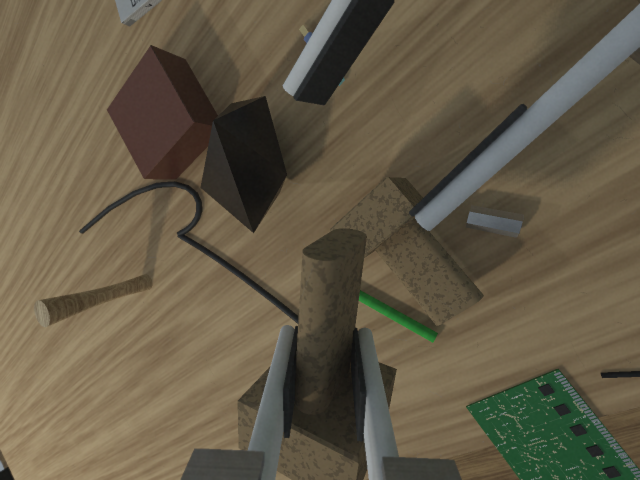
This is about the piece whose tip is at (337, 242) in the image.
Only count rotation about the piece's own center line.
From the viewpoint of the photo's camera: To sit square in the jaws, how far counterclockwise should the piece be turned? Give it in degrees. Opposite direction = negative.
25
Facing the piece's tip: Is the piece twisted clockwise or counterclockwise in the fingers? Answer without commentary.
Clockwise
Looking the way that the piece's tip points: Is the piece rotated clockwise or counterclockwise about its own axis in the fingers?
Counterclockwise
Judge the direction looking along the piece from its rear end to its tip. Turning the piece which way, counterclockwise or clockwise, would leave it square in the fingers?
Clockwise
